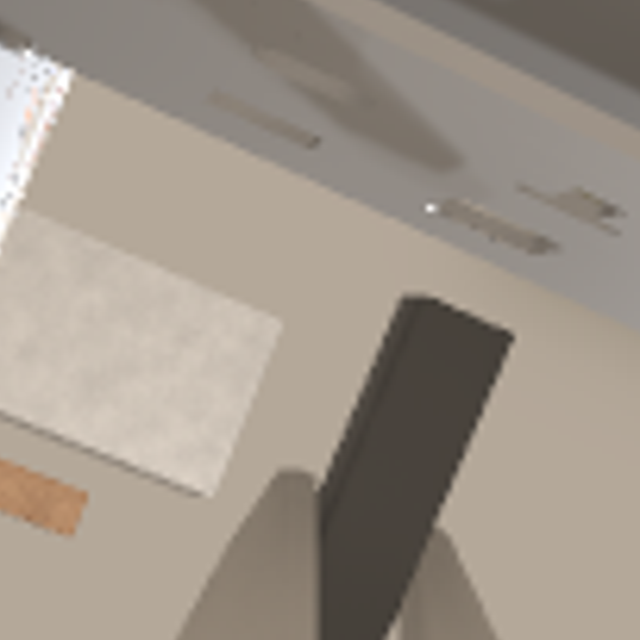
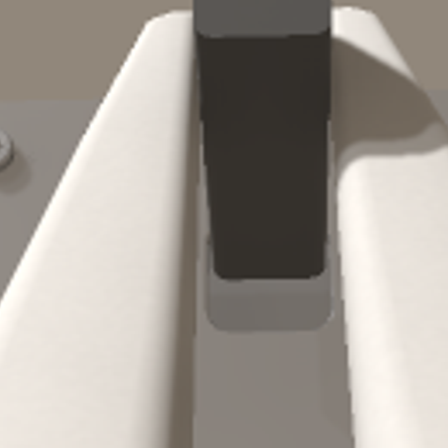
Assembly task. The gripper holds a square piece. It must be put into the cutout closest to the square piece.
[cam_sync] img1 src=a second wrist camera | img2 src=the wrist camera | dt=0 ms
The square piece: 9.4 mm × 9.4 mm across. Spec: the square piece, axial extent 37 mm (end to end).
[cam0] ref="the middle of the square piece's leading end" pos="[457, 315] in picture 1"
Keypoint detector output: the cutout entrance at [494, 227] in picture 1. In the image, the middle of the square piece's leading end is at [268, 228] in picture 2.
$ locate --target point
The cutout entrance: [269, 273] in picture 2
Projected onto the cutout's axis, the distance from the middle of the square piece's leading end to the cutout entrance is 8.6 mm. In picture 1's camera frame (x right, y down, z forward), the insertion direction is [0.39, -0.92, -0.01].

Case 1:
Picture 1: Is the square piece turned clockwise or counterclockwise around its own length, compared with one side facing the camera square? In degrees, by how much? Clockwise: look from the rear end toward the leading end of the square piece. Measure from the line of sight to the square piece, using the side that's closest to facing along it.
Can't tell exactly from this view: probably between 23° clockwise and 5° counterclockwise. I'd look again from closer, or from another side.
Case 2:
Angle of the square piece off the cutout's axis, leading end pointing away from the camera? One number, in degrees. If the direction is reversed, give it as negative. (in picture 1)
0
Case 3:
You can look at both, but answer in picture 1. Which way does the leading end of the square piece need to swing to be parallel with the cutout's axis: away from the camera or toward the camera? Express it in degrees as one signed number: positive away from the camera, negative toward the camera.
0
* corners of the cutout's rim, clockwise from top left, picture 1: [426, 207], [457, 197], [566, 248], [528, 255]
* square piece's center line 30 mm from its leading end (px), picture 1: [327, 621]
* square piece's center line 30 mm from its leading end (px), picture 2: [262, 33]
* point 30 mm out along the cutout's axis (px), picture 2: [264, 95]
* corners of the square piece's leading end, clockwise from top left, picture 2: [211, 180], [322, 177], [326, 277], [212, 280]
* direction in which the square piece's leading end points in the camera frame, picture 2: [0.02, 0.54, 0.84]
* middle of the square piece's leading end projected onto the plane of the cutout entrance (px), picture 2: [269, 274]
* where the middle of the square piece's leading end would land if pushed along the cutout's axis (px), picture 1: [494, 227]
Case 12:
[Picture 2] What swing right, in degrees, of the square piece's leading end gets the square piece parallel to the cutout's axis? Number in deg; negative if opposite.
0
